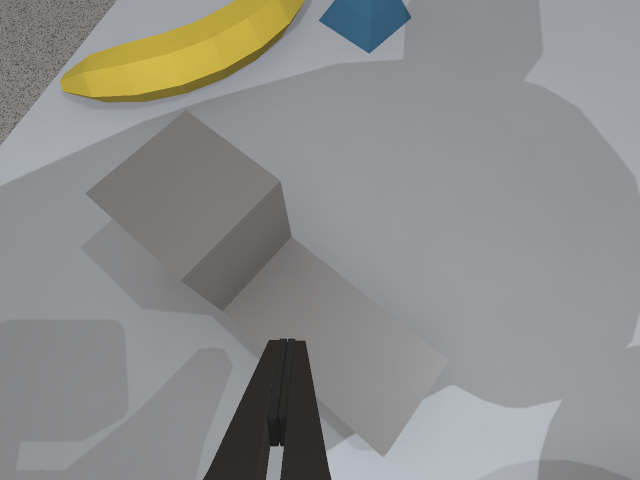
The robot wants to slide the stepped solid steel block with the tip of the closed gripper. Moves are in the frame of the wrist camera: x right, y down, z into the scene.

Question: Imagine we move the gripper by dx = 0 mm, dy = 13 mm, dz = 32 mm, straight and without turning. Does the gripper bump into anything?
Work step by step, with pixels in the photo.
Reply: Path of the gripper's tip: [288, 351] to [295, 358]
Height above the table: 60 mm to 25 mm
Nothing is in the way.
Answer: No.
